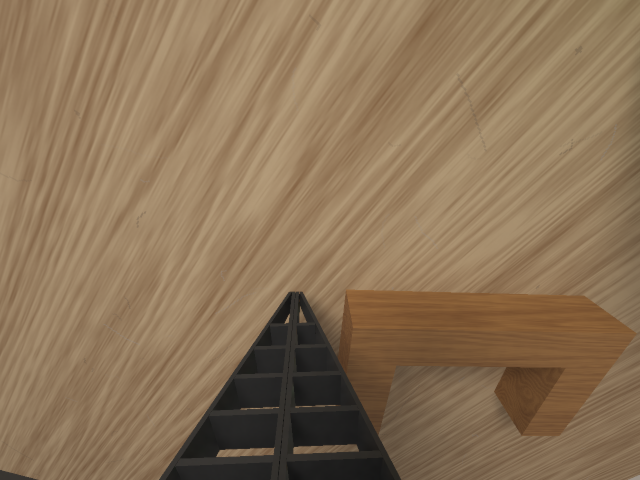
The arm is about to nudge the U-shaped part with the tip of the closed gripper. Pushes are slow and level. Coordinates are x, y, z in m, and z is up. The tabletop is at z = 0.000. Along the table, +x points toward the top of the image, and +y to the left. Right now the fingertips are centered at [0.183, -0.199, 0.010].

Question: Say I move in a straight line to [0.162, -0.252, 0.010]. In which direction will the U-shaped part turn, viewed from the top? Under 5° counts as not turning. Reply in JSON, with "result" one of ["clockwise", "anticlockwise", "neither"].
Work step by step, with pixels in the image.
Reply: The push goes from [296, 299] to [395, 329].
In the image, it goes mostly right.
The center of mass is at [464, 354]. Projected to the push's height, it's at [460, 348].
The push's line passes through the center of mass.
Pushing right, through the center of mass, slides it with almost no turn.
Answer: {"result": "neither"}

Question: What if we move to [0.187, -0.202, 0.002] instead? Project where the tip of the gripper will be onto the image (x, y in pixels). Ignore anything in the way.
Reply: [301, 283]

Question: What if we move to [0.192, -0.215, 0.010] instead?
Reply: [327, 283]

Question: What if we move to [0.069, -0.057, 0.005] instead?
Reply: [93, 431]

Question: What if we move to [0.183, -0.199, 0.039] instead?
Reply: [292, 345]

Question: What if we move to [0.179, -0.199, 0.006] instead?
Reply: [296, 301]

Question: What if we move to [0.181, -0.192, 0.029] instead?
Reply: [276, 331]
